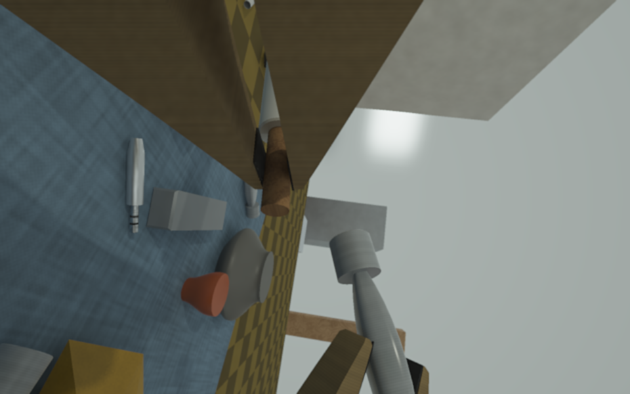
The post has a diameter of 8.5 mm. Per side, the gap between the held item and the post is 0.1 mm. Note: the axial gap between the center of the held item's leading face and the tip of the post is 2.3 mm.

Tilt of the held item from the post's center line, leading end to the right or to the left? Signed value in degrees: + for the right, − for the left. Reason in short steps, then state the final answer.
Leading end at [349, 239]
30 mm back along its center line: [375, 332]
If it were straight, that would be at [354, 335]
The difference has a component of 19.1 px to the right
At about 3.42 px/mm, that's 19.1 / 3.42 = 5.6 mm
Its back end leans asin(5.6 / 30) = 11° that way, so its leading end points to the left
So: -11
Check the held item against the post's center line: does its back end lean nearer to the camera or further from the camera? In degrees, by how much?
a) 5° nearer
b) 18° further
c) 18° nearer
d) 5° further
a
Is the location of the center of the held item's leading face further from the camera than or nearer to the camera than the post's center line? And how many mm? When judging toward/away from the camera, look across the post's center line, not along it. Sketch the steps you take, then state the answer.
Leading end at [349, 239], post at [275, 210]
Gap along the axis ≈ 2.3 mm
Pushed straight on, it lands at [348, 233]
Its miss has a component of 22.4 px further from the camera
Scale that way ≈ 1.25 px/mm
Offset = 22.4 / 1.25 = 17.9 mm
So: further, 17.9 mm
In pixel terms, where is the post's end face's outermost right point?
[289, 210]
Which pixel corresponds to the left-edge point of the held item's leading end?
[328, 243]
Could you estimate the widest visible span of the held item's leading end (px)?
42 px
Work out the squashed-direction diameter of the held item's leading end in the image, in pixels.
17 px
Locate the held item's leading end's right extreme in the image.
[369, 235]
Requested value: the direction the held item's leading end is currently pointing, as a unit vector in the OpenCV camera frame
[-0.19, -0.81, 0.55]
